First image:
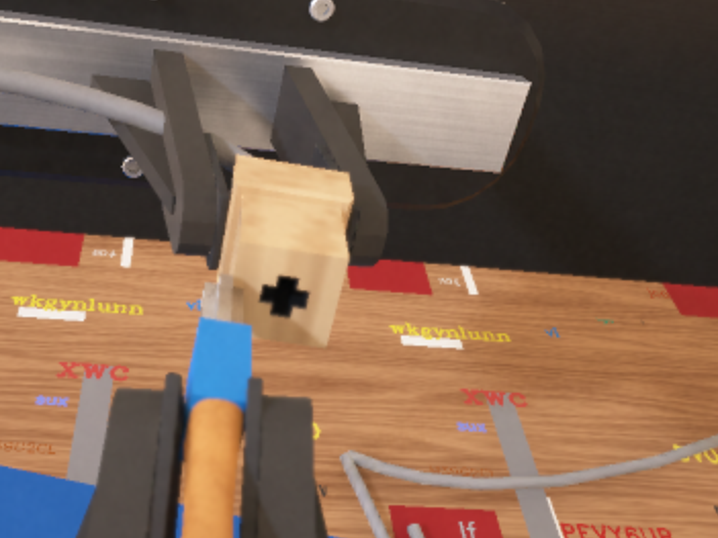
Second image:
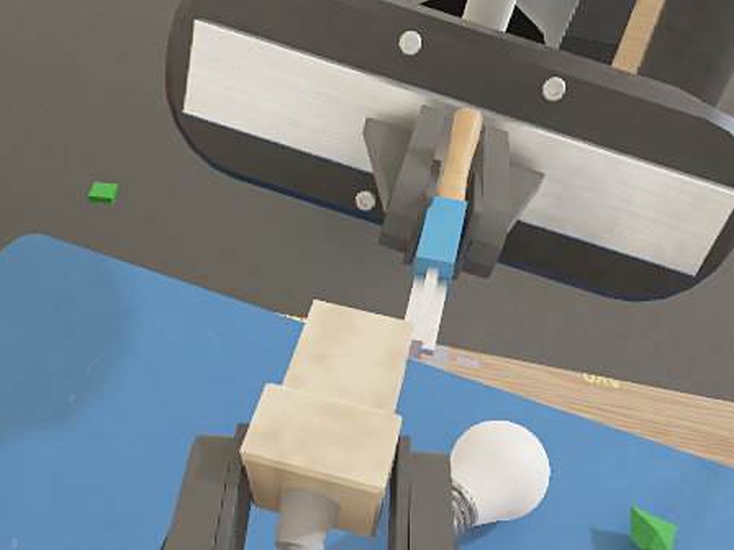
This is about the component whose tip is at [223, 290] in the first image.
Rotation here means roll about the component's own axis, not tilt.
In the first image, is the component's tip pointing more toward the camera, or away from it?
Away

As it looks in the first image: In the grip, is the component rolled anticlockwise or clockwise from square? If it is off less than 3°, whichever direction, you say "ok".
Clockwise

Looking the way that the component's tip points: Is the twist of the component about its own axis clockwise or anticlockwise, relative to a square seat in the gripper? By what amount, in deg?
Clockwise, 8.8°

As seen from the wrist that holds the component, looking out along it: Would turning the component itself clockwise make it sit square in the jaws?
No

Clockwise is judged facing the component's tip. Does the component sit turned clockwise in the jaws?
No

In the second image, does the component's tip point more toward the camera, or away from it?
Toward
